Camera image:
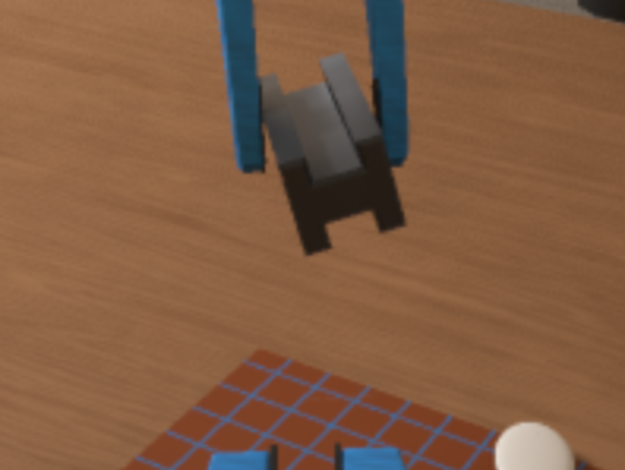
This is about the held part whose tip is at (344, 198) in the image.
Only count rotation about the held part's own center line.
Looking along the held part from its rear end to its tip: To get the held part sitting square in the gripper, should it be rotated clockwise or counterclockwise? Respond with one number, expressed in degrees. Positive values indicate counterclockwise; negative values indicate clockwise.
+15

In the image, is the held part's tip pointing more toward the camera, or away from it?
Toward
